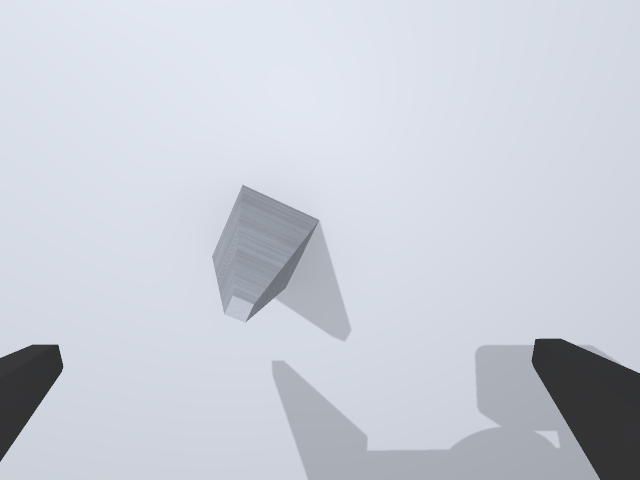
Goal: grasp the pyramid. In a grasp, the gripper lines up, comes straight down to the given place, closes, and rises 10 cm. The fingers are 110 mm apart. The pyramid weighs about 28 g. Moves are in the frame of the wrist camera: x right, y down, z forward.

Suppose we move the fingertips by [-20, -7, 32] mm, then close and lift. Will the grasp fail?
No

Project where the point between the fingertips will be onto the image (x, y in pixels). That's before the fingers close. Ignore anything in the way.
[238, 302]
